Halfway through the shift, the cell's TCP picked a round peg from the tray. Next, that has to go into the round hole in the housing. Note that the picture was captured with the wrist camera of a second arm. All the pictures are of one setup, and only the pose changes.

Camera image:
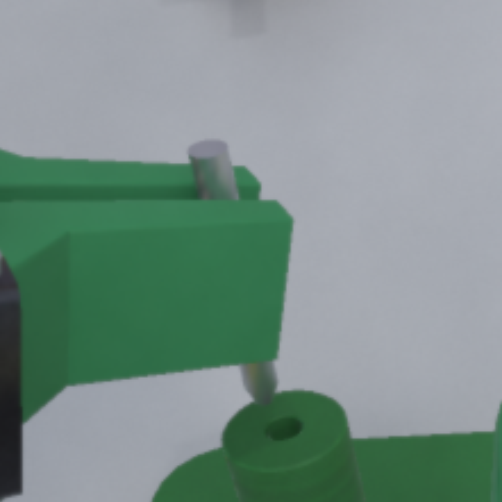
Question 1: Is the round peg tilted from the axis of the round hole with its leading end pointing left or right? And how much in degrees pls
Left, 2°

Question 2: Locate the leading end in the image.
[264, 399]

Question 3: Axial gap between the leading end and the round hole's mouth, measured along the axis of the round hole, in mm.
2.7 mm

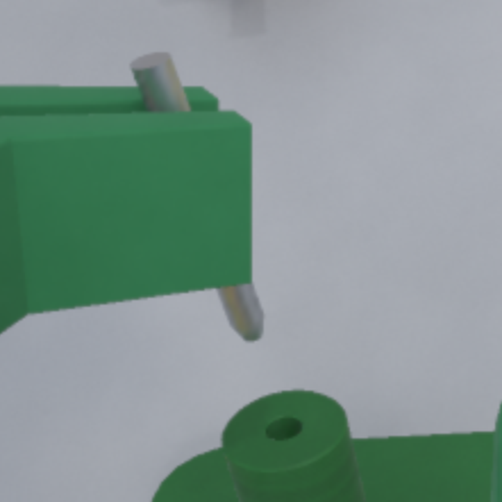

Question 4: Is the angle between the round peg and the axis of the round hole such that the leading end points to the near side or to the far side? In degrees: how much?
Near side, 3°

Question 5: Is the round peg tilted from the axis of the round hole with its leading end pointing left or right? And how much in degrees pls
Right, 4°

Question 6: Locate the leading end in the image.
[253, 336]

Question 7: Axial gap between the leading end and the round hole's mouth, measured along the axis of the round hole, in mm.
12.9 mm

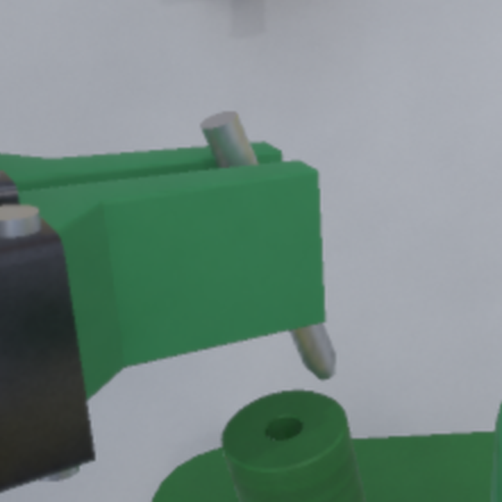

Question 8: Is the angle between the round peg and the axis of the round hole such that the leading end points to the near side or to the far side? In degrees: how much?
Near side, 6°

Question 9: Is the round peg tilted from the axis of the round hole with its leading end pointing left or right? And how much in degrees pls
Right, 8°

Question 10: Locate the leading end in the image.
[326, 374]

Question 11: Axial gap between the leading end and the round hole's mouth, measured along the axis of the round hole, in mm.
5.1 mm

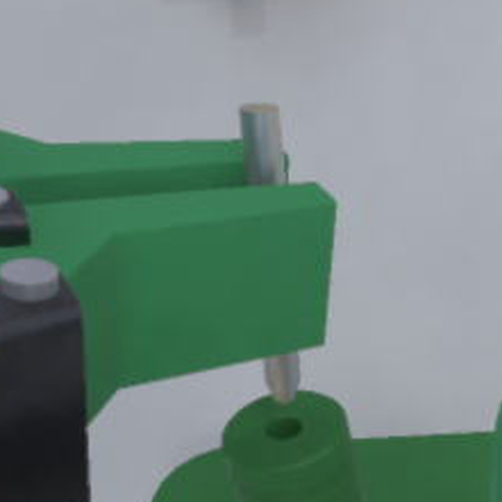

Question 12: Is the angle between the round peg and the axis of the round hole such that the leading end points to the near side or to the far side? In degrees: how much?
Near side, 11°

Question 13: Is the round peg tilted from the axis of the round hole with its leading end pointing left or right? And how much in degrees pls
Left, 9°

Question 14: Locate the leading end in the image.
[284, 398]

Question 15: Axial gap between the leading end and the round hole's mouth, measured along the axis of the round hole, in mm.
7.3 mm
